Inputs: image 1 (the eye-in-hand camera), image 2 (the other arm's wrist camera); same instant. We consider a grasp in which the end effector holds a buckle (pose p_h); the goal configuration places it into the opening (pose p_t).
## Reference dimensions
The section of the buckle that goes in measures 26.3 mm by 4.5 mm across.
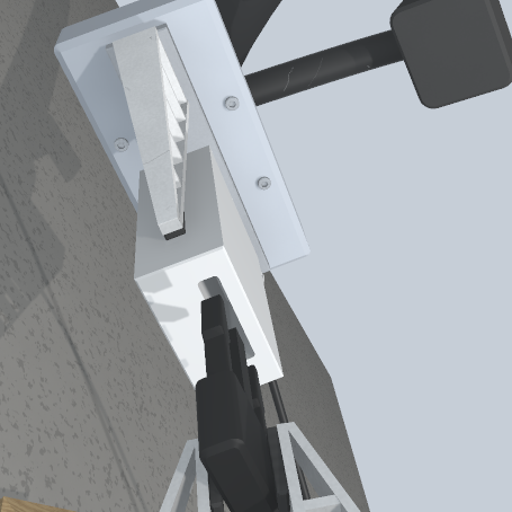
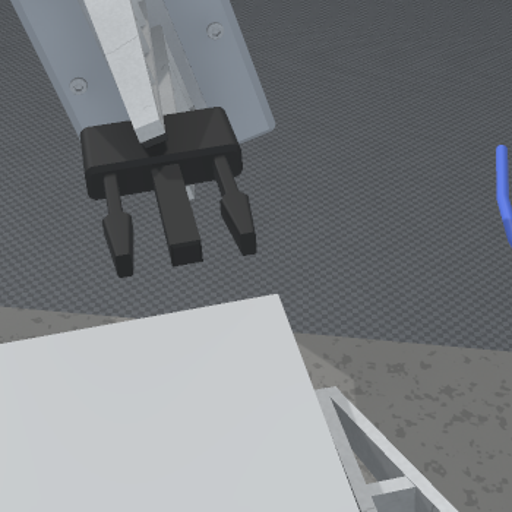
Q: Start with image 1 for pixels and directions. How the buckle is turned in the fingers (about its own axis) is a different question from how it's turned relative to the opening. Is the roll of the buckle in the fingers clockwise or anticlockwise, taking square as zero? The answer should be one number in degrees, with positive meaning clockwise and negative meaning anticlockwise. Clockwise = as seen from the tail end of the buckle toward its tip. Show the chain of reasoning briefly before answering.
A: Across its tip, its midline runs from (220, 341) to (239, 334)
Square in the fingers, that would run from (219, 339) to (240, 336)
So it's rolled about 15° anticlockwise
=> -15
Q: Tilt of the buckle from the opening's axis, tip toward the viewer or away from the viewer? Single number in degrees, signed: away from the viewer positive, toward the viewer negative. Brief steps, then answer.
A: If it were straight, the buckle would be seen about 38° from end-on
It's seen about 39° from end-on
Its tail end leans 39 - 38 = 1° away from the viewer, so its tip points toward the viewer
=> -1
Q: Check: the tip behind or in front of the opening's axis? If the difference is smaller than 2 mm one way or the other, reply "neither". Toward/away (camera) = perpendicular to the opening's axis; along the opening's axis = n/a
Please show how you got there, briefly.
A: Image 1: tip at (230, 338), opening at (227, 320)
Image 2: tip at (187, 254), opening at (147, 351)
Let g be the gap along the axis, d the offset away from image 1's camera, and s the offset to the right in image 1
s ≈ 0.1 mm
In image 1 it looks 3.8 mm out along the axis: 0.6 g + 0.8 d = 3.8
In image 2 it looks 14.1 mm out along the axis: 0.66 g - 0.18 d + 0.73 s = 14.1
Solving: g = 18.7 mm, d = -9.3 mm
=> in front
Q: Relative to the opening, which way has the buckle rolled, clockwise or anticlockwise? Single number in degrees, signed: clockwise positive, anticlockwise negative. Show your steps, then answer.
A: Across its tip, its midline runs from (220, 341) to (239, 334)
Matched to the opening, that would run from (220, 341) to (239, 334)
So it's rolled about 0°
=> 0
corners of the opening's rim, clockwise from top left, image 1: (196, 282), (217, 274), (255, 356), (236, 363)
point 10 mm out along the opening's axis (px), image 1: (230, 346)
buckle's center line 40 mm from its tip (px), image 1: (248, 484)
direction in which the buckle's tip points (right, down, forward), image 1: [-0.18, -0.46, 0.87]
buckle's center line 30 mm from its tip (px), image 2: (163, 165)
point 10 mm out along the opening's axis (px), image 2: (140, 309)
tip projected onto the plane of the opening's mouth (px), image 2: (205, 327)
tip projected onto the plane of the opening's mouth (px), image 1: (223, 289)
